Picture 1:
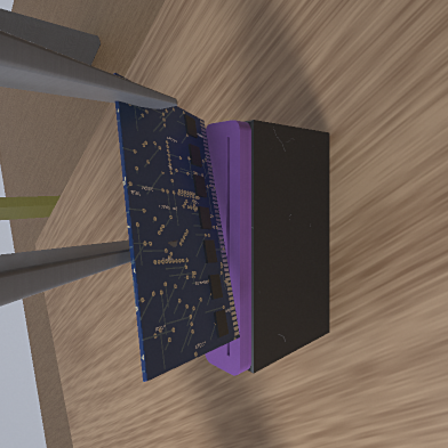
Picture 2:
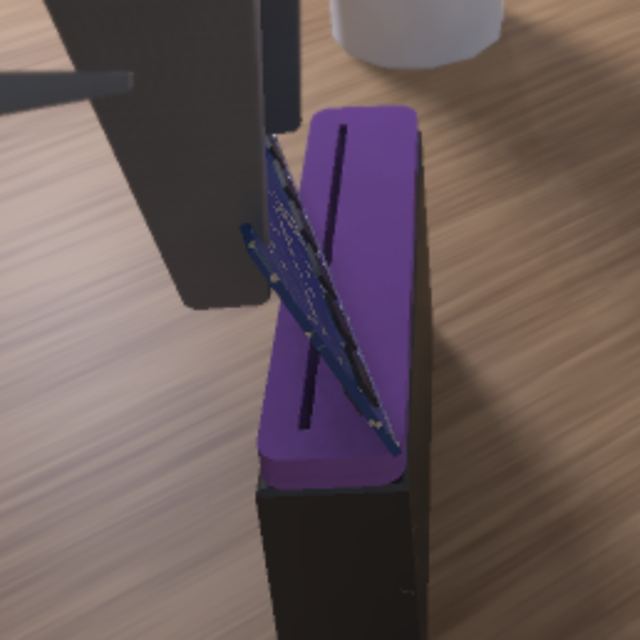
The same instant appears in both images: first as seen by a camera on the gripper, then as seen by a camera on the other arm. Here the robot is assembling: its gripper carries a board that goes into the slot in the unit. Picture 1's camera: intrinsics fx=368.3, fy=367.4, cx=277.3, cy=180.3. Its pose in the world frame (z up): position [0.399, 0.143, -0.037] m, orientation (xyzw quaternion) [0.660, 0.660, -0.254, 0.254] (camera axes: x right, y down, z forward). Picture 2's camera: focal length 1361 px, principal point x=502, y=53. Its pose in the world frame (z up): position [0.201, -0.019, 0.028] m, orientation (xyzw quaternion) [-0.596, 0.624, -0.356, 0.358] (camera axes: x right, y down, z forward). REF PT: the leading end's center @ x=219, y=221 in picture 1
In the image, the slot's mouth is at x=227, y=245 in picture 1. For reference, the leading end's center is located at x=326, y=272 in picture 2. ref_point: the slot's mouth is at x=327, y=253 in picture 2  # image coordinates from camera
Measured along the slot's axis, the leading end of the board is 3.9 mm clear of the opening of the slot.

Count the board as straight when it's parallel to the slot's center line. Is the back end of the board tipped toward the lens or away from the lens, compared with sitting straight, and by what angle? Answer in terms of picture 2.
Toward the lens, 7°
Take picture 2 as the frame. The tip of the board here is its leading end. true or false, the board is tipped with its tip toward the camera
false
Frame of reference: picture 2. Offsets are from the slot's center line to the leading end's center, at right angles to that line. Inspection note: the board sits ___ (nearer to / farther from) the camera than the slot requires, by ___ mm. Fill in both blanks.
Nearer to, 11.5 mm
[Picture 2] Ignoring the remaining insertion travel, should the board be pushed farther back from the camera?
Yes.
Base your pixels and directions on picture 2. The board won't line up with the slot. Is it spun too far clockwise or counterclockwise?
It's spun 18° too far counterclockwise.
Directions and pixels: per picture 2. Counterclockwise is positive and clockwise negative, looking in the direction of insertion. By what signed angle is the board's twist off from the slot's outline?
+18°
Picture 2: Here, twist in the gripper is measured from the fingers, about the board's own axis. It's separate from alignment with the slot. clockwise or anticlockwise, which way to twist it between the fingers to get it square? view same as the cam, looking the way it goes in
clockwise
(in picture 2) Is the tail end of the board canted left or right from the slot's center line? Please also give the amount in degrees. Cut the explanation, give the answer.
Left, 20°
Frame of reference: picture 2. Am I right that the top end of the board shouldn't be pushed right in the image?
No
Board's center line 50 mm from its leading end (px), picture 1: x=138, y=212
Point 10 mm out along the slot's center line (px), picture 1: x=210, y=248
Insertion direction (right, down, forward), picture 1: [0.67, 0.00, 0.74]
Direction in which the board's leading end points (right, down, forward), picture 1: [0.38, 0.16, 0.91]
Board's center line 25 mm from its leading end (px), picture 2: x=270, y=190
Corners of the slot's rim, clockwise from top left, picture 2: x=338, y=130, x=347, y=129, x=311, y=419, x=300, y=419
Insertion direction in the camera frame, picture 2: [0.02, 0.87, 0.49]
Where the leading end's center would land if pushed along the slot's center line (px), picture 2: x=328, y=288
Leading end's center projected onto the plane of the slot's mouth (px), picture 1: x=226, y=220
